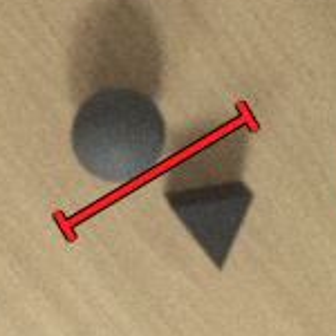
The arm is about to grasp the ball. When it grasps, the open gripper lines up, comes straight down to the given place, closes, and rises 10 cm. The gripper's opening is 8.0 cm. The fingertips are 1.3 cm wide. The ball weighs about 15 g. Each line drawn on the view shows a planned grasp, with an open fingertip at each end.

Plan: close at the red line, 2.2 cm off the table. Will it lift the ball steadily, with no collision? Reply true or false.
false
